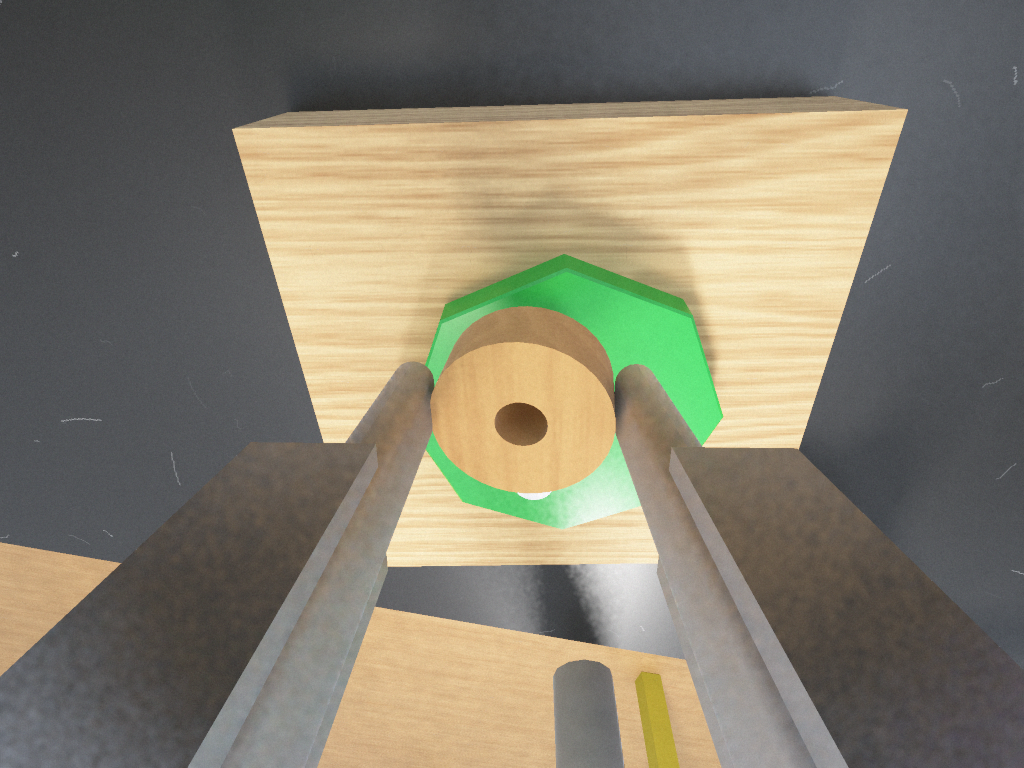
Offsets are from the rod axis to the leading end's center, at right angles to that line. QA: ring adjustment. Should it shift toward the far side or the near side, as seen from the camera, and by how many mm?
Far side, 42.8 mm

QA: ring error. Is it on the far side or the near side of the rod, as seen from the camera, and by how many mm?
Near side, 42.8 mm

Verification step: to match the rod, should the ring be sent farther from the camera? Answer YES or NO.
YES

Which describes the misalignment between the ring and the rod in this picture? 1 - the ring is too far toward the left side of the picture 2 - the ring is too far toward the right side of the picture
1

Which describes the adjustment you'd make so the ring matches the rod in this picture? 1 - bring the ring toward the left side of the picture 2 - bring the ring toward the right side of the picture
2

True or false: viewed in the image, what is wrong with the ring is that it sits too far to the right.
False

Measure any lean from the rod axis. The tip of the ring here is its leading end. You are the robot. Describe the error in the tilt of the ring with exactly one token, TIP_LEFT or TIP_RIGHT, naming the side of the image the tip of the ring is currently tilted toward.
TIP_RIGHT
